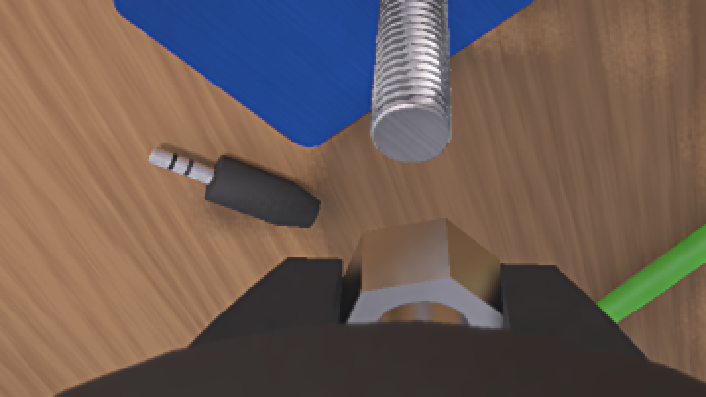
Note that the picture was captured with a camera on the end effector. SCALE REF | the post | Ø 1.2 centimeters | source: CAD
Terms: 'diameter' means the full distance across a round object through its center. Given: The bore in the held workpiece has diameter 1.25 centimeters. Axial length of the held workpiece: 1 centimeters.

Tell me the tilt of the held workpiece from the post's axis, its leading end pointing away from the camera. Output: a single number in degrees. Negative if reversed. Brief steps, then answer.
If it were straight, the held workpiece would be seen about 52° from end-on
It's seen about 49° from end-on
Its back end leans 52 - 49 = 3° nearer to the camera, so its leading end points further from the camera
Answer: 3
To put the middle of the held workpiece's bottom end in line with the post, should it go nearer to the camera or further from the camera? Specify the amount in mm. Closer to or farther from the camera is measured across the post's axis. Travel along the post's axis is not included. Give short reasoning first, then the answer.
Leading end at (419, 271), post at (411, 135)
Gap along the axis ≈ 15.9 mm
Pushed straight on, it lands at (419, 186)
Its miss has a component of 50.3 px further from the camera
Scale that way ≈ 4.83 px/mm
Offset = 50.3 / 4.83 = 10.4 mm
Answer: 10.4 mm nearer
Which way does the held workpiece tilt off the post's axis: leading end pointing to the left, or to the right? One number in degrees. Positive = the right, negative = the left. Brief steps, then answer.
Leading end at (419, 271)
10 mm back along its center line: (421, 331)
If it were straight, that would be at (418, 333)
The difference has a component of 3.0 px to the right
At about 7.8 px/mm, that's 3.0 / 7.8 = 0.4 mm
Its back end leans asin(0.4 / 10) = 2° that way, so its leading end points to the left
Answer: -2
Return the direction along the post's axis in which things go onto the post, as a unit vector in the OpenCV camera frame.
[-0.01, -0.65, 0.76]
